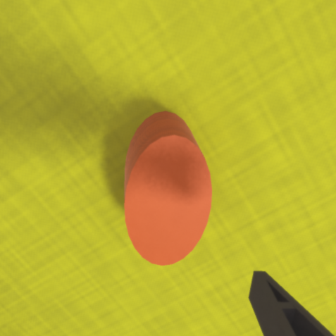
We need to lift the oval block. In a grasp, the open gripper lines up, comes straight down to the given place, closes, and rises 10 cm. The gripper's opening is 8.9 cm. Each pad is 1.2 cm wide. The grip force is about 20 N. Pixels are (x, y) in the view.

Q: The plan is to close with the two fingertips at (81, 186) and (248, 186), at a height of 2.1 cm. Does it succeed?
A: Yes.
